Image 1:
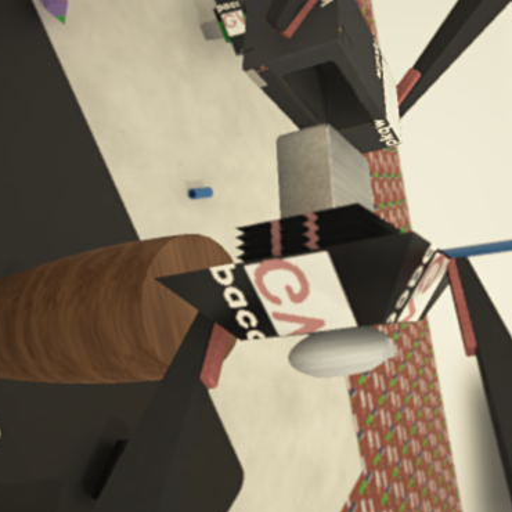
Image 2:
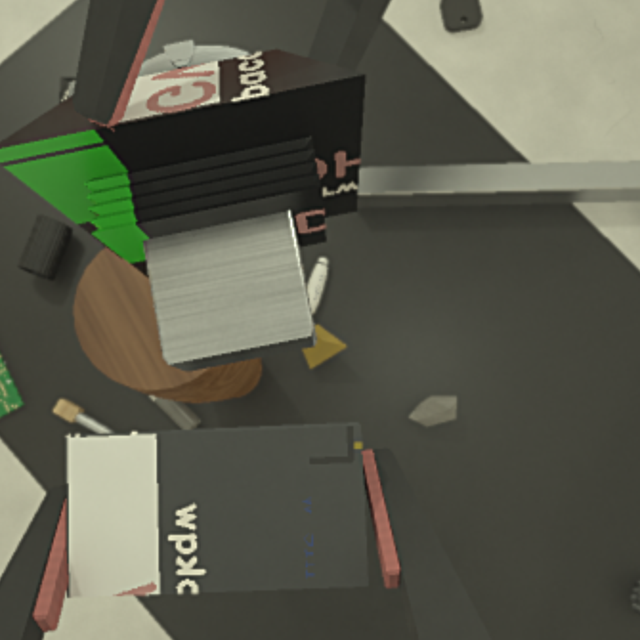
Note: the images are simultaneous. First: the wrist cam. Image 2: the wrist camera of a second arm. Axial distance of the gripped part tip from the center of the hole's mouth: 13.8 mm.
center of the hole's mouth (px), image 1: (330, 103)
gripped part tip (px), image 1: (326, 148)
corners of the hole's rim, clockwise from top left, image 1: (280, 79), (332, 62), (373, 124), (329, 135)
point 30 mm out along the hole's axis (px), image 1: (333, 200)
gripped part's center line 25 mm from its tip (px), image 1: (333, 238)
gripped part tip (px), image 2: (245, 355)
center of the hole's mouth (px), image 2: (249, 427)
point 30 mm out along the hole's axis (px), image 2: (244, 268)
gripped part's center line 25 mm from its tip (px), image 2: (222, 229)
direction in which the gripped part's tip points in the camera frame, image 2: [0.19, 0.98, -0.08]
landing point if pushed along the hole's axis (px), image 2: (248, 427)
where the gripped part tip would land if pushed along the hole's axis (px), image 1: (325, 106)
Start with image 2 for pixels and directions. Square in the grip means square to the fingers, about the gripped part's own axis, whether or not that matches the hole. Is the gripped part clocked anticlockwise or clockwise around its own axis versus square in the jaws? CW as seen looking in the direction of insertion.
anticlockwise
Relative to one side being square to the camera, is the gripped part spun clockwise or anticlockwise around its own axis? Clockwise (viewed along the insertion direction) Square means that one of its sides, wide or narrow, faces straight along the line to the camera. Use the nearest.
clockwise
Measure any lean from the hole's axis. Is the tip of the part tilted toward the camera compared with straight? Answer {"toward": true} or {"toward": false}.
{"toward": true}
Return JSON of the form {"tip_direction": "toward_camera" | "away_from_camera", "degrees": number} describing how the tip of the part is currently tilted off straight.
{"tip_direction": "toward_camera", "degrees": 2}
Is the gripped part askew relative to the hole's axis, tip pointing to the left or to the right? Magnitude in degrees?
9° right
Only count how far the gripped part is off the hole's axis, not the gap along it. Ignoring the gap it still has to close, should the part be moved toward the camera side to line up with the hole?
Yes
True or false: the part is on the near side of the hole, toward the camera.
False
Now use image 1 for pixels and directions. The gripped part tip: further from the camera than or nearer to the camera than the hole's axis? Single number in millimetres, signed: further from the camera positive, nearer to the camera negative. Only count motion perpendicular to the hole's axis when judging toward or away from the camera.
1.4
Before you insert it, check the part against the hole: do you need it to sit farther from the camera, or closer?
Closer
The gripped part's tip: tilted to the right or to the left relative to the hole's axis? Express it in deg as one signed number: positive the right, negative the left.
-3
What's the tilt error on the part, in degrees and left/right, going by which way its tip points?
3° left
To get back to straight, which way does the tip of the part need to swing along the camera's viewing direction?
Away from the camera
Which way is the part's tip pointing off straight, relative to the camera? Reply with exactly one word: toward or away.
toward
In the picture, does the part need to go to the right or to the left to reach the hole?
It needs to go to the right.
